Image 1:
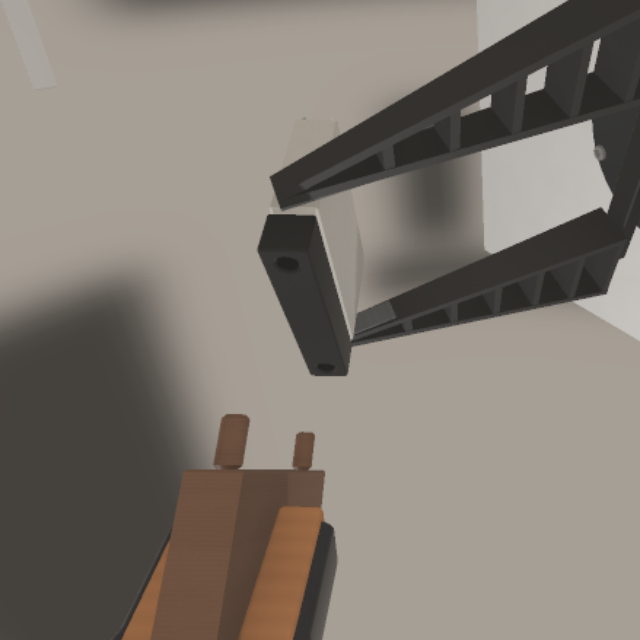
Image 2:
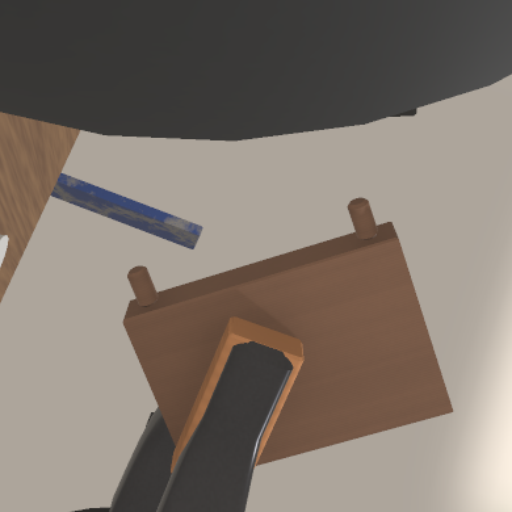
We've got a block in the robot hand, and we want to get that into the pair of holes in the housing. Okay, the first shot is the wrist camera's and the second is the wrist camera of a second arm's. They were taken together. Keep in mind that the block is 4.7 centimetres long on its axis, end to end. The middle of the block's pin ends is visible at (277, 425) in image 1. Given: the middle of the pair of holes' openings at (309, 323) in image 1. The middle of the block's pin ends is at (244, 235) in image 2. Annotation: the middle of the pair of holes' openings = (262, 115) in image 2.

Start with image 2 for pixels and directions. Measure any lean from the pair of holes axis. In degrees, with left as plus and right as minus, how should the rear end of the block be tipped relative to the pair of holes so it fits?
+16°
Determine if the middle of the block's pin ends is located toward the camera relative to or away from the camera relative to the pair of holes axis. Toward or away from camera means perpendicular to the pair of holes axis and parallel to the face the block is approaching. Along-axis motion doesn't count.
Away
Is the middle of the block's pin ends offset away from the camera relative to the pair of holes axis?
Yes
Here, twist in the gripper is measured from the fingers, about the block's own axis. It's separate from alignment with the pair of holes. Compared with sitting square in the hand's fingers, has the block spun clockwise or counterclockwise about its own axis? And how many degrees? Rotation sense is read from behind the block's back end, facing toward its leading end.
0 degrees
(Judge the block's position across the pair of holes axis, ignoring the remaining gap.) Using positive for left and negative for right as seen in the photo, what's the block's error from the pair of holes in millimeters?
+4.5 mm
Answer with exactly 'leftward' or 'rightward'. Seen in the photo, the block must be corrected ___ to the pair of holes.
rightward
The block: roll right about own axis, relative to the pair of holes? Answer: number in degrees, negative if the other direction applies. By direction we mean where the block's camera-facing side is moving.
0
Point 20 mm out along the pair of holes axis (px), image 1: (290, 413)
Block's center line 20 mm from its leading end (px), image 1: (260, 548)
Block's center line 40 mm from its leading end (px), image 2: (308, 407)
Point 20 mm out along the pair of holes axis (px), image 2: (266, 217)
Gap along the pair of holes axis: 23.9 mm
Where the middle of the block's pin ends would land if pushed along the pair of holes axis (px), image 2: (237, 115)
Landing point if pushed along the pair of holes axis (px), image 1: (301, 313)
